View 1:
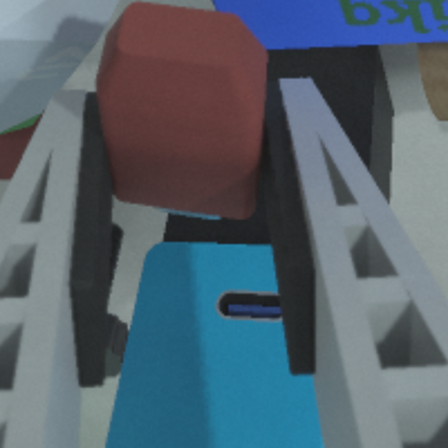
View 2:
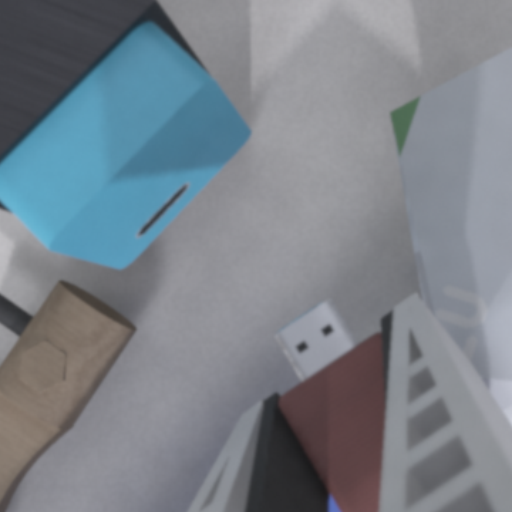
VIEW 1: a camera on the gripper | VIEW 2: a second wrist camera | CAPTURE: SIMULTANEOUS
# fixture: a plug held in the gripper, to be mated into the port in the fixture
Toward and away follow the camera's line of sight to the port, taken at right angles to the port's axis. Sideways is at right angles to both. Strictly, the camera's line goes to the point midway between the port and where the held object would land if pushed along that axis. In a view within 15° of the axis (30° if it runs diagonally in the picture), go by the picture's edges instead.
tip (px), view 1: (188, 205)
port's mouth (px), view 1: (253, 305)
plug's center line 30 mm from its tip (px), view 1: (181, 65)
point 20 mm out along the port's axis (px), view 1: (214, 219)
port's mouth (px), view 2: (162, 209)
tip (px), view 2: (302, 316)
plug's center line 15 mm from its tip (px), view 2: (367, 424)
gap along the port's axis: 22 mm
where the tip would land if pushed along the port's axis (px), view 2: (177, 195)
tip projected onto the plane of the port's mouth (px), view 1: (233, 301)

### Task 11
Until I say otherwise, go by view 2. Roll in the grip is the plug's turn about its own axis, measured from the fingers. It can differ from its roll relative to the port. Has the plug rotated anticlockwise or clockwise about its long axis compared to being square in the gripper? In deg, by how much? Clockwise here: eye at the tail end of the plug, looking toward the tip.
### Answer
clockwise, 11.9°

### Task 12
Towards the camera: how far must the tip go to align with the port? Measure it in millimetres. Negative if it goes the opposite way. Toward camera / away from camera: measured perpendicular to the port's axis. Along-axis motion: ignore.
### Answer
0

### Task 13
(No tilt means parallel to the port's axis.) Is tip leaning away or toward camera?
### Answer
away

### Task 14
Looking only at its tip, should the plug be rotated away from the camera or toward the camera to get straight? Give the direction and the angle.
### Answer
Toward the camera, 4.6°

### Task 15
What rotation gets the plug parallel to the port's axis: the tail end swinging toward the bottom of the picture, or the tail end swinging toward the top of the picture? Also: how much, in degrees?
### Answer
up, 14.6°

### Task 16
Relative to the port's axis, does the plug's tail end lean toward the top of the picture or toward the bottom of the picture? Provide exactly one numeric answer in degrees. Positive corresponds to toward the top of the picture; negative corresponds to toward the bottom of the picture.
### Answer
-14.6

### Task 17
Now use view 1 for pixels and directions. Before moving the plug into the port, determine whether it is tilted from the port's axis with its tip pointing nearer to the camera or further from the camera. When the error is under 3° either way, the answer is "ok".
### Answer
further
